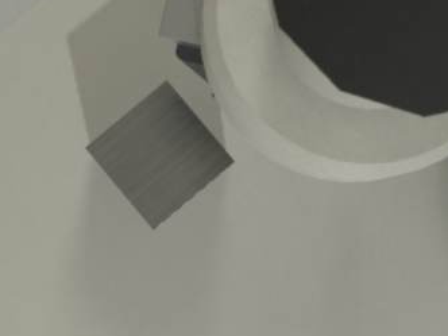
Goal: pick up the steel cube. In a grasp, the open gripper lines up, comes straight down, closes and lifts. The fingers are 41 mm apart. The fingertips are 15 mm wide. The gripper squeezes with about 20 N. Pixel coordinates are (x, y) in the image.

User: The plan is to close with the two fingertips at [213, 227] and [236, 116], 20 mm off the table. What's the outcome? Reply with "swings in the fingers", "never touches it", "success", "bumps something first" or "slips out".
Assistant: slips out
